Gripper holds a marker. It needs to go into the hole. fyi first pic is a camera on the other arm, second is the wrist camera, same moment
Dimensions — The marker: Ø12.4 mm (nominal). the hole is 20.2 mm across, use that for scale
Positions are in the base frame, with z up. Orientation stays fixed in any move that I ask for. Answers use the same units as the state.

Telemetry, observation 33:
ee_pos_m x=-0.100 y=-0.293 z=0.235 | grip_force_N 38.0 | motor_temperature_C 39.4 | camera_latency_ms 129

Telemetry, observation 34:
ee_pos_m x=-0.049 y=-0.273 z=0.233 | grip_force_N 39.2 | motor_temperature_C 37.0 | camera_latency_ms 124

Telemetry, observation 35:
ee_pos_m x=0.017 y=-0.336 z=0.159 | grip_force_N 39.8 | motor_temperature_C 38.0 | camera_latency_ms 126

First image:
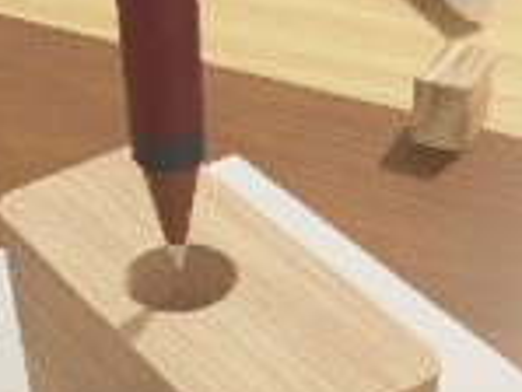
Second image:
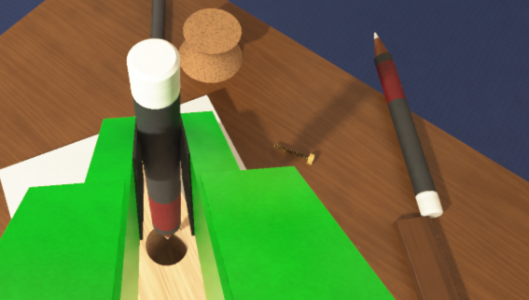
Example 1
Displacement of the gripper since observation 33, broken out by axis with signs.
x=0.117 y=-0.043 z=-0.076
